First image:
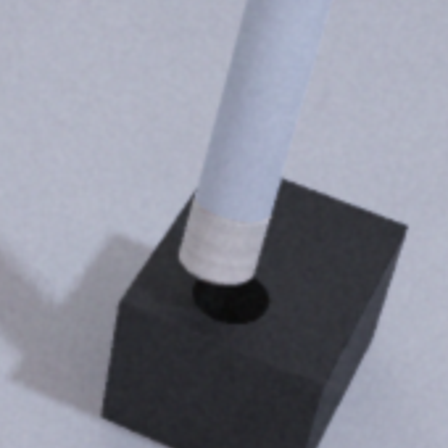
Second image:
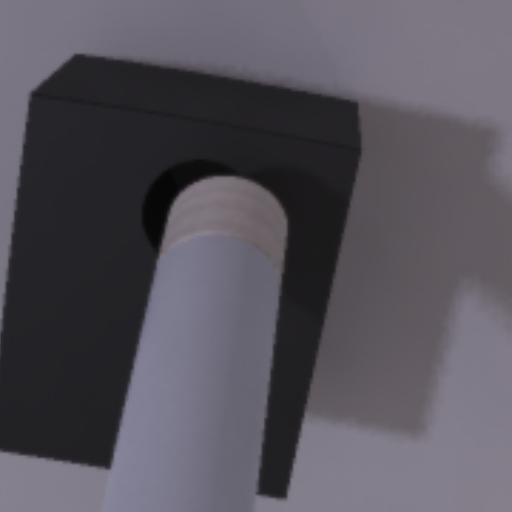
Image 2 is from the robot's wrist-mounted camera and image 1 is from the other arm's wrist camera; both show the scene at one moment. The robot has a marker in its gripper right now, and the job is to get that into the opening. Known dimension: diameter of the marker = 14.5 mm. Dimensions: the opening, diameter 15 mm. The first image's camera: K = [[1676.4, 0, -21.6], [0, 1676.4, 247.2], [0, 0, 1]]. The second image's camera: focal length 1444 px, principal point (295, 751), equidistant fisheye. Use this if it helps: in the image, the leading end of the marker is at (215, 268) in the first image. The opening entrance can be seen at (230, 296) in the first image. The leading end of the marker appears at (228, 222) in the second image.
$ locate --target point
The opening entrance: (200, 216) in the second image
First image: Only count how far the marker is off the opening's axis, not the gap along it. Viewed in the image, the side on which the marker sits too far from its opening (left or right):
Left

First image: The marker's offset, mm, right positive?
-4.1 mm

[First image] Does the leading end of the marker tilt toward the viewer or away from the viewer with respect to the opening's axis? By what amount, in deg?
18° toward

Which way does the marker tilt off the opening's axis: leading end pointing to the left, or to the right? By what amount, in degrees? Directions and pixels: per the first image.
3° left

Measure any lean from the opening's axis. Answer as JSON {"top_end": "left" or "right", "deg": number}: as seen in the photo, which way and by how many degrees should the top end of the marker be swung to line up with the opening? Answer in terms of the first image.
{"top_end": "left", "deg": 3}
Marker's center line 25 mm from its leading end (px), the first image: (247, 150)
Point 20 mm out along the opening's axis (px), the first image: (247, 221)
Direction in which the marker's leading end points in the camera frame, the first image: [-0.17, 0.87, 0.46]
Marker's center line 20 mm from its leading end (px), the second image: (211, 317)
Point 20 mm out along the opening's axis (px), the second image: (186, 259)
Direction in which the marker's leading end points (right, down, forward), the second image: [0.06, -0.80, 0.59]
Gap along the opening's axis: 7.4 mm
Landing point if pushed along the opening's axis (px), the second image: (232, 207)
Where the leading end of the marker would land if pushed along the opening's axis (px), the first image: (209, 294)

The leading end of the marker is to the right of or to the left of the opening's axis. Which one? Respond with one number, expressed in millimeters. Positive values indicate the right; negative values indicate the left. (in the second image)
3.5

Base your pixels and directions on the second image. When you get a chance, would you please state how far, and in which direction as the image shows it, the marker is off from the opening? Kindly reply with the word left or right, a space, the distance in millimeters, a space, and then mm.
right 3.5 mm
